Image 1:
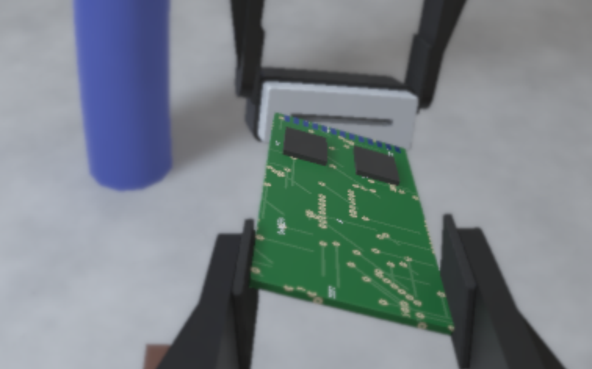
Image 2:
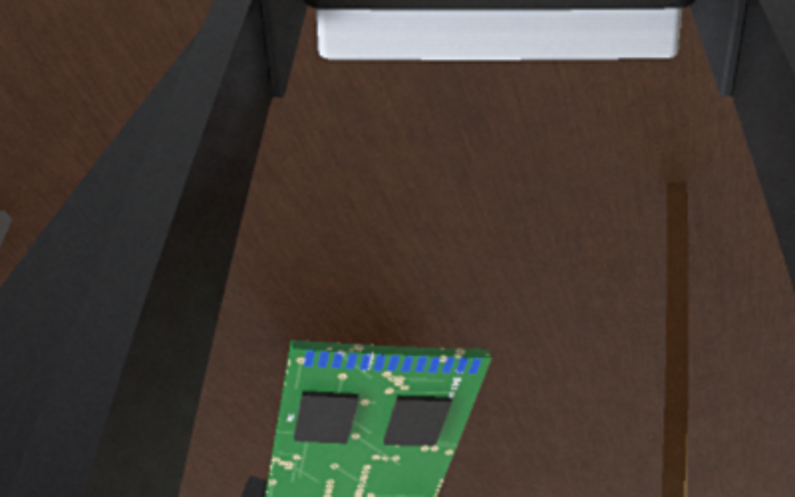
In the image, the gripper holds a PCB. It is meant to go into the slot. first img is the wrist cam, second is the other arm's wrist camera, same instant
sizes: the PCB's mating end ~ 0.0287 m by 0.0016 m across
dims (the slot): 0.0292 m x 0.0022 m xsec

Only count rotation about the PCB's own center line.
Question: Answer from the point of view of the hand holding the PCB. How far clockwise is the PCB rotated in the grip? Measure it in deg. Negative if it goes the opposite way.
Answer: 18

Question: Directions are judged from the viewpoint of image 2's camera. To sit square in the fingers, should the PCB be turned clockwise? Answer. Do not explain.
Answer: Yes

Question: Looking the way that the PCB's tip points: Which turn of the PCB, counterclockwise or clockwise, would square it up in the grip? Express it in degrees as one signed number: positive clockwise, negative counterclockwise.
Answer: -18

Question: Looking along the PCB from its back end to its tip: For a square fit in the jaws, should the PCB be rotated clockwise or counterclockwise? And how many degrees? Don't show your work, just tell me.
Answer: 18° counterclockwise
